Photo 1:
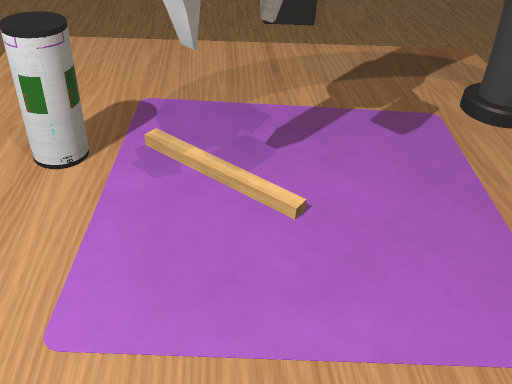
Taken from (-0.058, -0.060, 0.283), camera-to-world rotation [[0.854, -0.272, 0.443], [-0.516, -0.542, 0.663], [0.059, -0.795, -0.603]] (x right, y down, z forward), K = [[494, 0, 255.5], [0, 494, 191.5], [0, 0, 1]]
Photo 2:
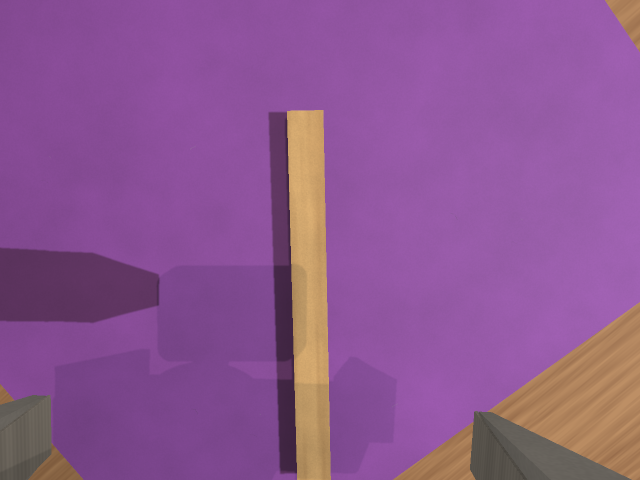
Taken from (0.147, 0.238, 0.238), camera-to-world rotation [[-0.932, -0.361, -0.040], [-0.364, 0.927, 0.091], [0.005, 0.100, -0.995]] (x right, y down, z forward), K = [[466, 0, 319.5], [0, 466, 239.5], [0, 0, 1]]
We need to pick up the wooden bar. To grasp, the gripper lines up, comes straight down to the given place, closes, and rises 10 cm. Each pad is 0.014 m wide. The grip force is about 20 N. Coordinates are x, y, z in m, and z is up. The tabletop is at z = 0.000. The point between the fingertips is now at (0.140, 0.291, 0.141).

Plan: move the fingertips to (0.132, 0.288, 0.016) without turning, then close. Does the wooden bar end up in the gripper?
No

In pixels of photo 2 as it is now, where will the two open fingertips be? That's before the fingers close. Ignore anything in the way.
(215, 299) and (404, 306)
